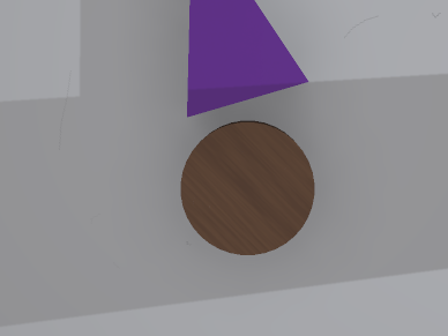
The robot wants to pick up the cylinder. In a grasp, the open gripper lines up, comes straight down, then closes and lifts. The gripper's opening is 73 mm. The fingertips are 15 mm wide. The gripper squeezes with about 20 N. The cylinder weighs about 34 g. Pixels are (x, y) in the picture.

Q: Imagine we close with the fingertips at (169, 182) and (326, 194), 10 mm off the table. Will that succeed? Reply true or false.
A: true
